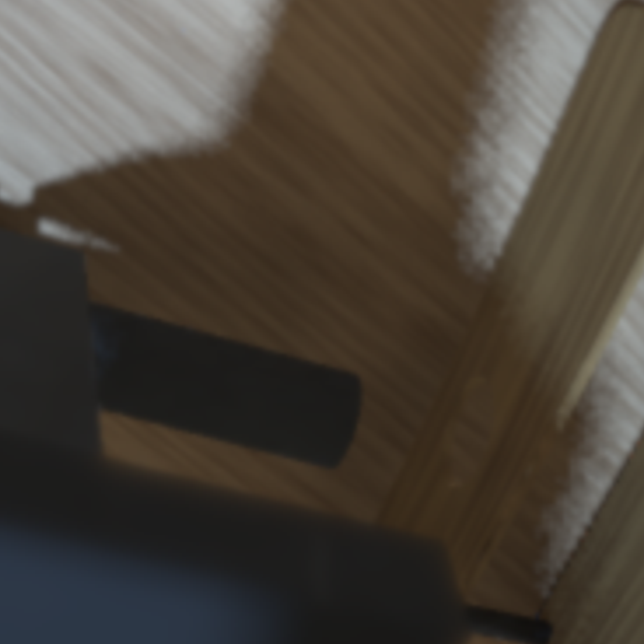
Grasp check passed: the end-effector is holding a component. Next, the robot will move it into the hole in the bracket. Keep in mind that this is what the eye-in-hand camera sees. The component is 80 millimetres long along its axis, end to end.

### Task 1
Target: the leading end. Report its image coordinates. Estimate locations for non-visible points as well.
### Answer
(342, 421)
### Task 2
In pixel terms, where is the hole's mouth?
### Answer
(467, 431)
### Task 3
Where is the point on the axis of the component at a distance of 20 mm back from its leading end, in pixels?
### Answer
(207, 385)
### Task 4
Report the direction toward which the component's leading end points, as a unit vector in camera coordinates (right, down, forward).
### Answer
[0.96, 0.26, 0.14]
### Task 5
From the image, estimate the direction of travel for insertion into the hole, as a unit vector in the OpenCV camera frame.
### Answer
[0.96, 0.26, 0.13]
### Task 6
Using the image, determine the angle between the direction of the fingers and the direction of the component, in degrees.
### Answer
90.0°
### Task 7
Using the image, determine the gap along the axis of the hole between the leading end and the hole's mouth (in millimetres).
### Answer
18.7 mm
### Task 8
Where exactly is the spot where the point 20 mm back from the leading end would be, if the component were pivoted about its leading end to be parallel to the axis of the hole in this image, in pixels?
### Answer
(207, 385)
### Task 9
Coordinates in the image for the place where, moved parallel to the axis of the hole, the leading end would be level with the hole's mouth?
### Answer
(460, 452)
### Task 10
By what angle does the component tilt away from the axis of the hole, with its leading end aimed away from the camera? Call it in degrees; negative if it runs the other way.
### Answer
0.5
